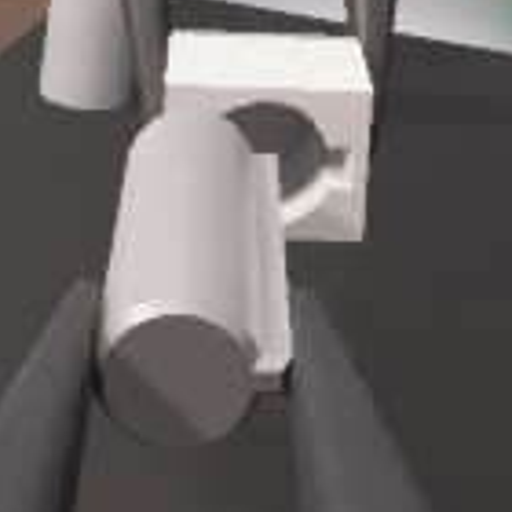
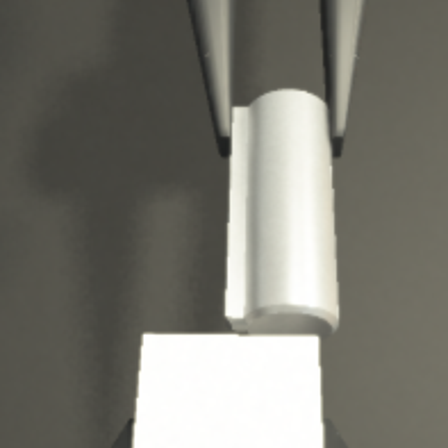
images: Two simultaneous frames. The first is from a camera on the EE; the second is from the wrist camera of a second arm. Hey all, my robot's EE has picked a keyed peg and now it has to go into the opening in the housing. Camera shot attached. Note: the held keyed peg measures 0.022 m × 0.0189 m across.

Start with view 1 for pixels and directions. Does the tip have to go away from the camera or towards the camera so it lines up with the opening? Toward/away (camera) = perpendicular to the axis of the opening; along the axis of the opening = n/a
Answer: Away

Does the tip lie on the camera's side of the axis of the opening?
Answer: Yes

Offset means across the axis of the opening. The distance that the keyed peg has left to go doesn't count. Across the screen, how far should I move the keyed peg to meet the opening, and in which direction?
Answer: 11.1 mm to the right

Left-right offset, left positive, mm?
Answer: 11.1 mm

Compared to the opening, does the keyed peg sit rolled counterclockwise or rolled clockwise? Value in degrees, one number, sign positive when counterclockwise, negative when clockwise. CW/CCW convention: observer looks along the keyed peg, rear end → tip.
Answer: +3
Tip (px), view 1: (191, 165)
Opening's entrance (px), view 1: (265, 163)
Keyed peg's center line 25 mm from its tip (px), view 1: (186, 250)
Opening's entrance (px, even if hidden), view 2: (231, 361)
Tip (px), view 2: (290, 329)
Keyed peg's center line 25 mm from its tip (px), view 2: (288, 218)
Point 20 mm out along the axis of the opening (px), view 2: (233, 268)
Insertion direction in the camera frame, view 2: [-0.02, 0.83, -0.55]
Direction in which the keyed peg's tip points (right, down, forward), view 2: [-0.03, 0.84, -0.55]
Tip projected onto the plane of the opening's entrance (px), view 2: (290, 358)
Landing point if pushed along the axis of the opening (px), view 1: (192, 148)

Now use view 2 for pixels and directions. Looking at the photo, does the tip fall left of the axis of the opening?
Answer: No

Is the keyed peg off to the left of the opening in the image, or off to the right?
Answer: It's off to the right.
